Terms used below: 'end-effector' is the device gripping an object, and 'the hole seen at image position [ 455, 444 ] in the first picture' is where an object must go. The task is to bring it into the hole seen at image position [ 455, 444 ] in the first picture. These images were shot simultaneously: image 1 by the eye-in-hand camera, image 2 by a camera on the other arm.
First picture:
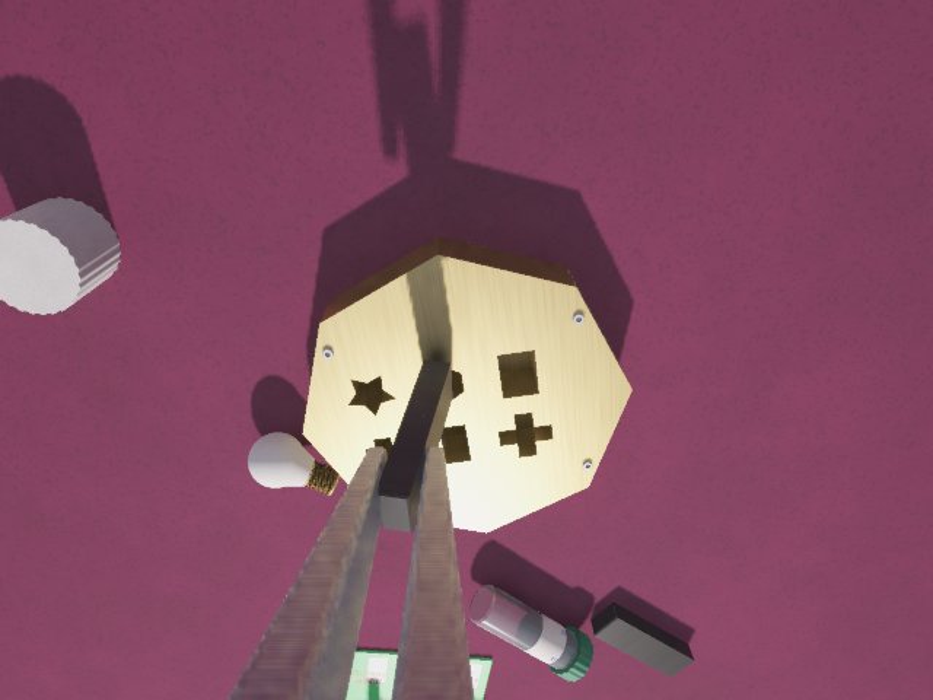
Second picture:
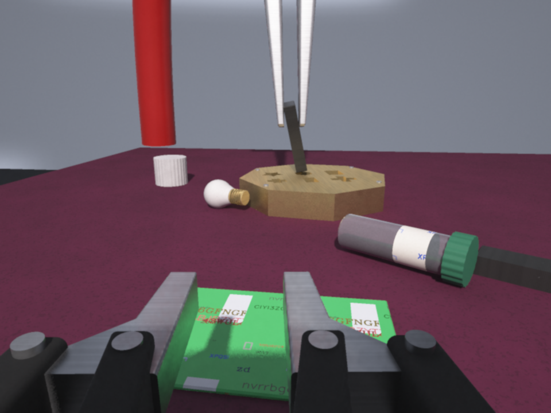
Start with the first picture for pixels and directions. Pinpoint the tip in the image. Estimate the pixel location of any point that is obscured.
[438, 378]
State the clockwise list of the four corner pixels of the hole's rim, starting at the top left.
[438, 427], [465, 424], [471, 460], [445, 464]
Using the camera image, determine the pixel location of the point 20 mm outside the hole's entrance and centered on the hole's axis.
[455, 478]
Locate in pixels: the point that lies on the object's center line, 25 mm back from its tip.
[422, 428]
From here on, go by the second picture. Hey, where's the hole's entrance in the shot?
[310, 179]
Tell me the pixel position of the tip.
[301, 168]
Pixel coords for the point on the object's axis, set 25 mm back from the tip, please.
[296, 142]
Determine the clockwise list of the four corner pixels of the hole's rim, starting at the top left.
[302, 177], [314, 177], [319, 181], [306, 182]
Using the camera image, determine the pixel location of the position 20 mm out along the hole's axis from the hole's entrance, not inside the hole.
[311, 155]
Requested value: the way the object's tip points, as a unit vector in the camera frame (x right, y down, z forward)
[0.21, 0.87, 0.45]
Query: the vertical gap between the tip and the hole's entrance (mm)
3.5 mm
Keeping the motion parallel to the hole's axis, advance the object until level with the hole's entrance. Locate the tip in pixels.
[301, 172]
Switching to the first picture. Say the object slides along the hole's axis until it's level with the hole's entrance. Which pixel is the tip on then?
[439, 373]
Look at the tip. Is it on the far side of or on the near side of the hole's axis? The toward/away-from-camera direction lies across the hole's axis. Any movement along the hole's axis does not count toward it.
Near side
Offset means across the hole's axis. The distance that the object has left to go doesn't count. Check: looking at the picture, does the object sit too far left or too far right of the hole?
Too far left
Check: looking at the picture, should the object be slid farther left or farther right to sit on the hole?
Farther right
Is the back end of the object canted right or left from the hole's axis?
Left
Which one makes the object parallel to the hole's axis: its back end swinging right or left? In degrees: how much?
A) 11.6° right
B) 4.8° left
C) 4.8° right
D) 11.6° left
A
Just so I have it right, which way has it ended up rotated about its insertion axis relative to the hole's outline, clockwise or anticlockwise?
Clockwise
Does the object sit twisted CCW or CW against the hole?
It sits twisted 8.3° CW.
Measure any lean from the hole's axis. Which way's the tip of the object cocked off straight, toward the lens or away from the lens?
Toward
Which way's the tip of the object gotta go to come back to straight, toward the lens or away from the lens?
Away
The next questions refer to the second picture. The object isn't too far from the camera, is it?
Yes, it is.
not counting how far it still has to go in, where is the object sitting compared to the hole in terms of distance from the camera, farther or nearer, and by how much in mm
farther, 32.1 mm
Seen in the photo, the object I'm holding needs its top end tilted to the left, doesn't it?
No
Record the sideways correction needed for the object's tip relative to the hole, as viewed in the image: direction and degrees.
Left, 11.0°
